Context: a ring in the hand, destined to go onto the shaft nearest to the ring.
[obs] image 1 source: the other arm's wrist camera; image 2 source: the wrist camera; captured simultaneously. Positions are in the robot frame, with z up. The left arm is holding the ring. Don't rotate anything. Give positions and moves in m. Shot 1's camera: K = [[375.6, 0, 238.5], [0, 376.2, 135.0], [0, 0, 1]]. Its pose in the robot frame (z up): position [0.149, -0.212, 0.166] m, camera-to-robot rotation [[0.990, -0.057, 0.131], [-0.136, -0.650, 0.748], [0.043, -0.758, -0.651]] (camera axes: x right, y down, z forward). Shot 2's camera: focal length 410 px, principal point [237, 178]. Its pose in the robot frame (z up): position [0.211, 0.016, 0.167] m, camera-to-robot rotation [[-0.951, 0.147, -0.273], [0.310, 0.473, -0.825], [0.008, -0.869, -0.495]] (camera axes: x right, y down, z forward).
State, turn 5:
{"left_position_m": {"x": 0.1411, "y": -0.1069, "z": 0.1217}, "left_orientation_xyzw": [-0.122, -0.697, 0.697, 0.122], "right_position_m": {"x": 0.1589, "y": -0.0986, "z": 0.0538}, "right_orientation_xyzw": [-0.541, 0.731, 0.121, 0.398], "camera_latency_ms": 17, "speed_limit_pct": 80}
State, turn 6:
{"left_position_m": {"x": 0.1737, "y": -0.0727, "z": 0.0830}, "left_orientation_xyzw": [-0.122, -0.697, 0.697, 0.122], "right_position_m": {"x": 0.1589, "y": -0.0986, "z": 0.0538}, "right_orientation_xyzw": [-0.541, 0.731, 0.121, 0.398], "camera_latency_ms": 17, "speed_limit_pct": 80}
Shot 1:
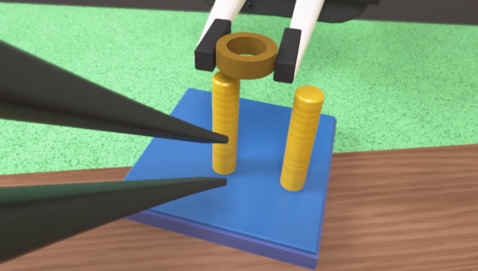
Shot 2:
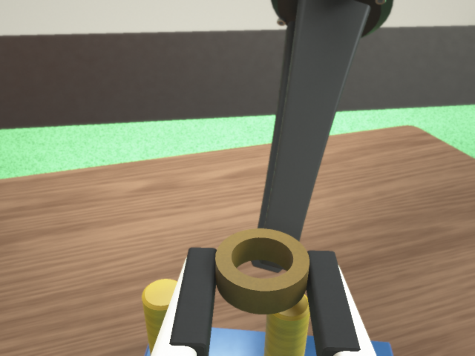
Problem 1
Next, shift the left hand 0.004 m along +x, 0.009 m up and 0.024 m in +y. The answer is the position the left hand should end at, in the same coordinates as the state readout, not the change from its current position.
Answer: {"x": 0.1777, "y": -0.0487, "z": 0.0920}
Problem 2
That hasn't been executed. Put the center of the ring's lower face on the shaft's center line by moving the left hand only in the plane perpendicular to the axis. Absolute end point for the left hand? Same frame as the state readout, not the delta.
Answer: {"x": 0.1656, "y": -0.0694, "z": 0.0830}
